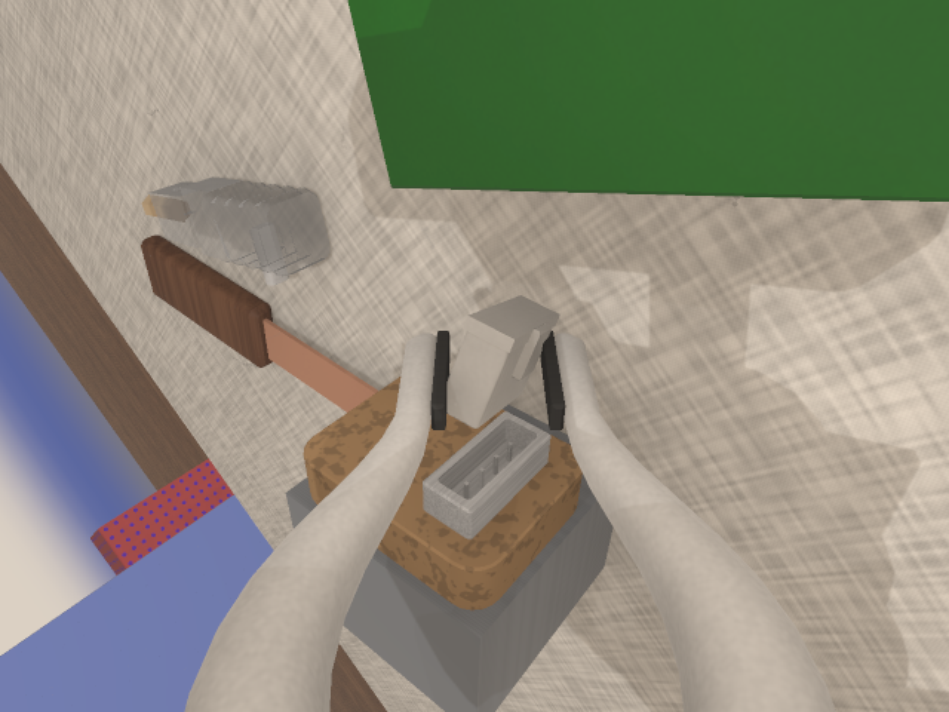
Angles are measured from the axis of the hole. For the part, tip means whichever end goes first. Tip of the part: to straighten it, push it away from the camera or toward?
Away
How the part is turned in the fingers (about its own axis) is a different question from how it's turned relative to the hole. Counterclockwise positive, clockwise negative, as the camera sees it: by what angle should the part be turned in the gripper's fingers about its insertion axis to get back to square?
24.4°
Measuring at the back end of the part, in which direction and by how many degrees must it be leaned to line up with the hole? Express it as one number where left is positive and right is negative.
+18.6°
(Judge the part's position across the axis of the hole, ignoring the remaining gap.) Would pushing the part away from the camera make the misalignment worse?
No
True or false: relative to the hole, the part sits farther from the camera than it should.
False
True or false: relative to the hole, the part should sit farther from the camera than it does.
True
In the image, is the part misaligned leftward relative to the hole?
Yes
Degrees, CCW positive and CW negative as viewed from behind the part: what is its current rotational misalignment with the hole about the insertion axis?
11.0°
